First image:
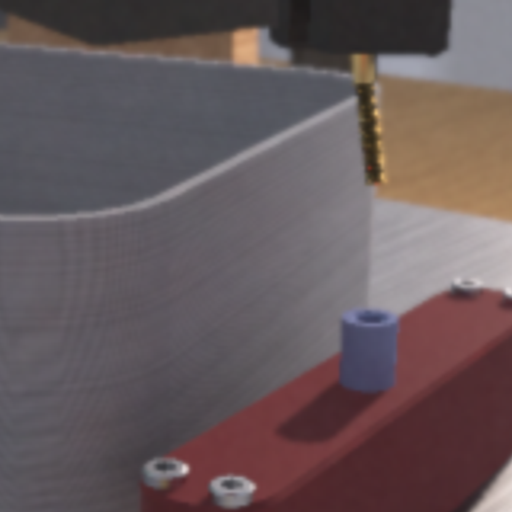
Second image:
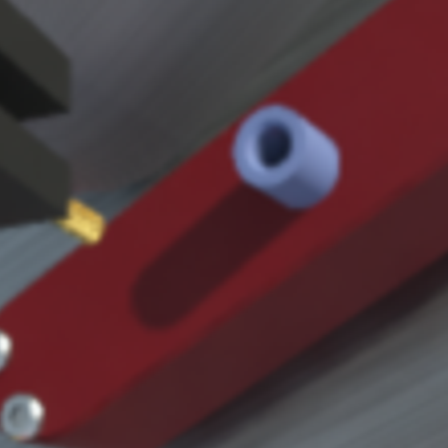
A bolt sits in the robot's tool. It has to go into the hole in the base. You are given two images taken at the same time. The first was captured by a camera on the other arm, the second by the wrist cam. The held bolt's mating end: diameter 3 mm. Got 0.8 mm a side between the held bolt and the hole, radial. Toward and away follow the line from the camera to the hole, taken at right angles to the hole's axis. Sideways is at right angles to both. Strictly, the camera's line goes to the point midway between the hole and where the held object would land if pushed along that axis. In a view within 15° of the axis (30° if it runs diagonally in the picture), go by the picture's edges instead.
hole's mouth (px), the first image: (370, 317)
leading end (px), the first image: (375, 184)
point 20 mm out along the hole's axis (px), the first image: (376, 187)
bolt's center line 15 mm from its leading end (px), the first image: (363, 72)
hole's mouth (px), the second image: (269, 146)
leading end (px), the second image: (91, 229)
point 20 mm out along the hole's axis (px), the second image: (193, 93)
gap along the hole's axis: 24.2 mm
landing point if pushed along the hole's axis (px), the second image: (193, 275)
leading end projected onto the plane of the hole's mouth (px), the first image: (367, 352)
